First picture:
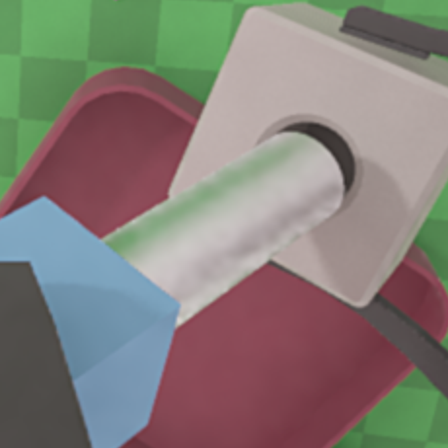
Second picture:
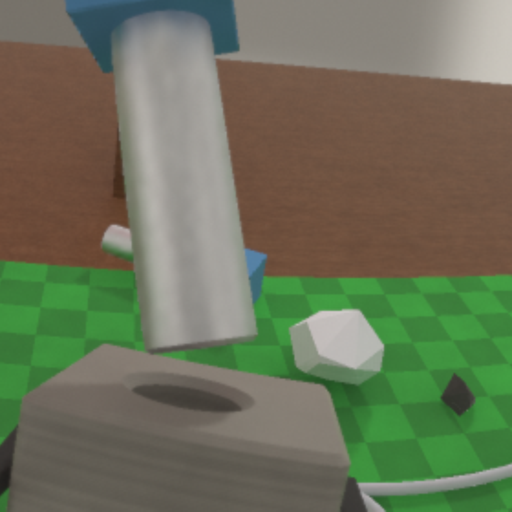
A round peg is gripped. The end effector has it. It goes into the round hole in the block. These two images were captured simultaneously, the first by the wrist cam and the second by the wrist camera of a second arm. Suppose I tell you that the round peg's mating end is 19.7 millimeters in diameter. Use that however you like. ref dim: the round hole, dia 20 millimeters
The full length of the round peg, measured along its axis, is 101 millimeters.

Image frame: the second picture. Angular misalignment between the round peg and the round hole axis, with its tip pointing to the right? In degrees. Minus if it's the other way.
18
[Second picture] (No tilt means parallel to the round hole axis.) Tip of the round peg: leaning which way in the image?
Right
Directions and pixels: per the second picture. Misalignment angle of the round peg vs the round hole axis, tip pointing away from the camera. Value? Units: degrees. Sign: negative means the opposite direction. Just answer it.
-12
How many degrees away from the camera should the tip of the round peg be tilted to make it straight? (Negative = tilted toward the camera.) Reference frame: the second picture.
12°
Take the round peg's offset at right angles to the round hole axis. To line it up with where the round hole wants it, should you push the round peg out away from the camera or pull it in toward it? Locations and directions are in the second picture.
Push out
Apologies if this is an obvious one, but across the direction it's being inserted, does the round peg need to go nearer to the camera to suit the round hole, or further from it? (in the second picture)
further
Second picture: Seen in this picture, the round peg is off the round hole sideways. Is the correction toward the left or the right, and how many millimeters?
Toward the left, 0.9 mm
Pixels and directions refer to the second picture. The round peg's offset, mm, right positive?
0.9 mm
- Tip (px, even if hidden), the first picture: [302, 175]
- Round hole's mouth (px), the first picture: [305, 168]
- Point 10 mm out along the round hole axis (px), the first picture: [290, 177]
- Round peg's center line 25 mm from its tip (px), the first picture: [227, 224]
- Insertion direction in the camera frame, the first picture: [0.57, -0.18, 0.80]
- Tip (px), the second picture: [202, 348]
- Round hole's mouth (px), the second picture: [188, 390]
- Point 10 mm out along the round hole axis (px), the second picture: [198, 337]
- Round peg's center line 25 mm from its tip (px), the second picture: [182, 210]
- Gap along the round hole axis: 8.6 mm
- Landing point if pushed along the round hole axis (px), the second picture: [193, 394]
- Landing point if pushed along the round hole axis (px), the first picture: [313, 167]
